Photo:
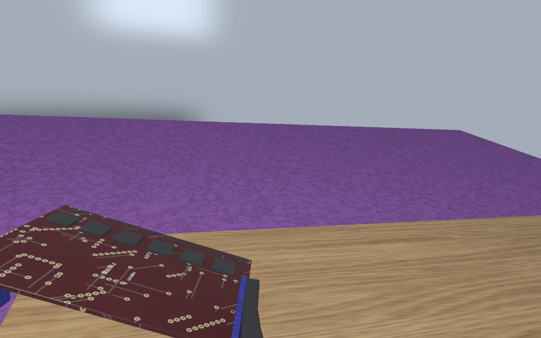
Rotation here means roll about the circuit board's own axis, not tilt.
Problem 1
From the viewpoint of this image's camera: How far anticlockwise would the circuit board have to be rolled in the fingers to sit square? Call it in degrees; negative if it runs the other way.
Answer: 12
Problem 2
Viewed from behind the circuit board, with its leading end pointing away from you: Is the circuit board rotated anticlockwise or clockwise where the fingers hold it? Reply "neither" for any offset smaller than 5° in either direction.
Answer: Clockwise
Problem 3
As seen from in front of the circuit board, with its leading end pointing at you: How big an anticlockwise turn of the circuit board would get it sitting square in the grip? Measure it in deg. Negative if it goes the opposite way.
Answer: -12
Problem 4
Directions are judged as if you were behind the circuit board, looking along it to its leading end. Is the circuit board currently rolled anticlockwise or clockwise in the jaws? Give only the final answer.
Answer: Clockwise
